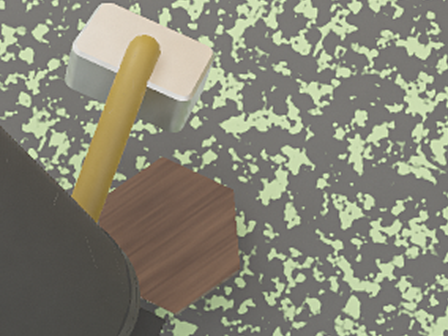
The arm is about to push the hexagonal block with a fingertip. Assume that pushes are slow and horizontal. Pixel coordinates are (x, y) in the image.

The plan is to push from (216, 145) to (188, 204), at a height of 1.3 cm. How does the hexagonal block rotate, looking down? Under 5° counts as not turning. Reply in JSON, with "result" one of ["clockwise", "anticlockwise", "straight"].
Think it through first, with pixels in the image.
In the image, it goes mostly down.
The center of mass is at (169, 237).
The push's line passes through the center of mass.
Pushing down, through the center of mass, slides it with almost no turn.
Answer: {"result": "straight"}
